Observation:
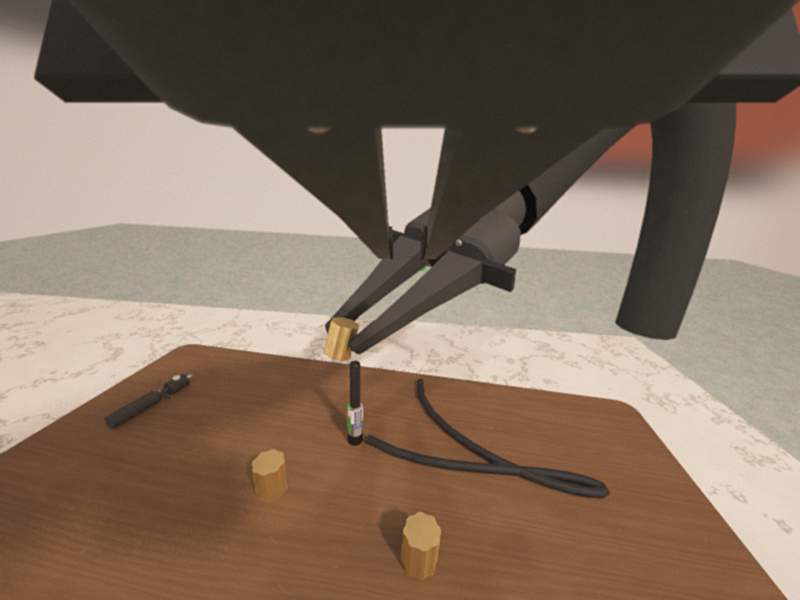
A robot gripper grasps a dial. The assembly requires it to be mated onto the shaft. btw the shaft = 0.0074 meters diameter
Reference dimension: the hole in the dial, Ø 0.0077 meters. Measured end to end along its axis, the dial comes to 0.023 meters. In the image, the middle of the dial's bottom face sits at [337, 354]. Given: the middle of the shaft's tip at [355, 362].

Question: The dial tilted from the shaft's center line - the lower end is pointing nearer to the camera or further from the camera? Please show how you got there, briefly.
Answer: If it were straight, the dial would be seen about 59° from end-on
It's seen about 65° from end-on
Its top leans 65 - 59 = 6° further from the camera, so its lower end points nearer to the camera
Answer: Nearer
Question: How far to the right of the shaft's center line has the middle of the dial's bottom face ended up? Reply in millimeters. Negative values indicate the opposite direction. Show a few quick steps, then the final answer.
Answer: Lower end at [337, 354], shaft at [355, 362]
Gap along the axis ≈ 6.9 mm
Pushed straight on, it lands at [337, 363]
Its miss has a component of 17.4 px to the left
Scale that way ≈ 1.49 px/mm
Offset = 17.4 / 1.49 = 11.7 mm
Answer: -11.7
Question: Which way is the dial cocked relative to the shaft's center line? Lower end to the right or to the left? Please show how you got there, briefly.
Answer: Lower end at [337, 354]
20 mm back along its center line: [344, 327]
If it were straight, that would be at [336, 327]
The difference has a component of 7.8 px to the right
At about 1.56 px/mm, that's 7.8 / 1.56 = 5.0 mm
Its top leans asin(5.0 / 20) = 14° that way, so its lower end points to the left
Answer: Left
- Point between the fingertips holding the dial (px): [340, 340]
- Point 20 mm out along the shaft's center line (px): [354, 336]
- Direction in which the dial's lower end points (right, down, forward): [-0.28, 0.93, 0.23]
